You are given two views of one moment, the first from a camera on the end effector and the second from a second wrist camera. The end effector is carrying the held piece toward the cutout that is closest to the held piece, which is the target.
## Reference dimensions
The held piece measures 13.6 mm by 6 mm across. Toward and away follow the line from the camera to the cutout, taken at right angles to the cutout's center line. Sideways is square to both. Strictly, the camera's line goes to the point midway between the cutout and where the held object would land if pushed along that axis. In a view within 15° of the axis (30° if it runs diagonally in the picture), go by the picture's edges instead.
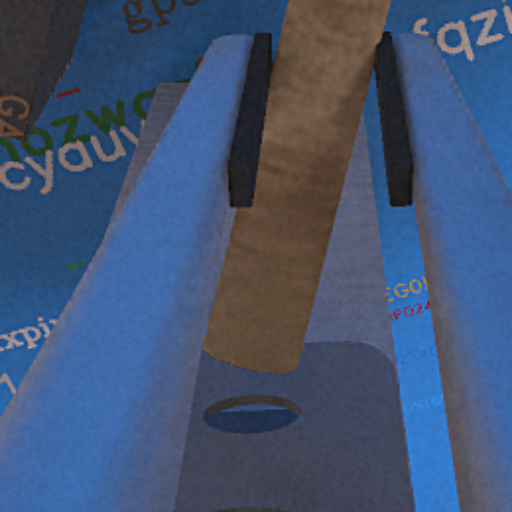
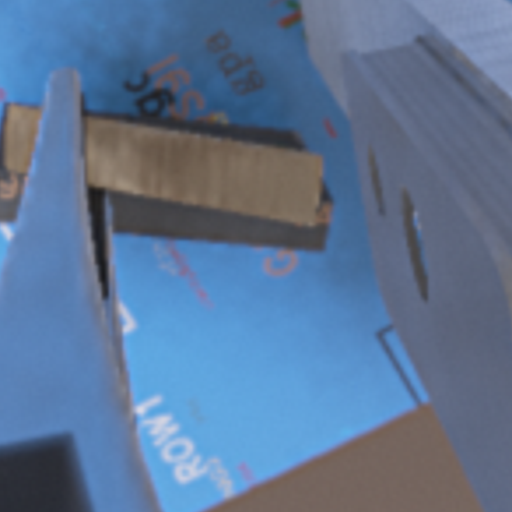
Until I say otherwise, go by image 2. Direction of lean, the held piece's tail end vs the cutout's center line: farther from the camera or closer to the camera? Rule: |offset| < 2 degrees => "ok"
farther
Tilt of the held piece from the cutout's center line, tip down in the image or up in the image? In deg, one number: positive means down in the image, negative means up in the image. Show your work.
Tip at (318, 190)
50 mm back along its center line: (42, 143)
If it were straight, that would be at (38, 247)
The difference has a component of 102.6 px up in the image
At about 5.87 px/mm, that's 102.6 / 5.87 = 17.5 mm
Its tail end leans asin(17.5 / 50) = 20° that way, so its tip points down in the image
=> 20
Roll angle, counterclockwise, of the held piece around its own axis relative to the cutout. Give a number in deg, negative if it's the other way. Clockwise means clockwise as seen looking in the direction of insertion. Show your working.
Across its tip, its midline runs from (314, 223) to (323, 157)
Matched to the cutout, that would run from (314, 224) to (323, 156)
So it's rolled about 2° clockwise
=> -2
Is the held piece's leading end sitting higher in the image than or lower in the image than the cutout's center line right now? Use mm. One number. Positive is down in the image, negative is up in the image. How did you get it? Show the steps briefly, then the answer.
Tip at (318, 190), cutout at (375, 180)
Gap along the axis ≈ 10.0 mm
Pushed straight in, it lands at (375, 179)
Its miss has a component of 0.7 px up in the image
Scale that way ≈ 6.27 px/mm
Offset = 0.7 / 6.27 = 0.1 mm
=> -0.1
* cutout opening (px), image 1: (251, 413)
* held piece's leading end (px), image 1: (249, 357)
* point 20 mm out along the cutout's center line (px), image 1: (245, 299)
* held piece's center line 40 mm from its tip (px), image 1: (319, 81)
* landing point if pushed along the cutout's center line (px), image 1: (252, 413)
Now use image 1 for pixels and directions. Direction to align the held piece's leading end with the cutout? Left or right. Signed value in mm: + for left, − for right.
0.1
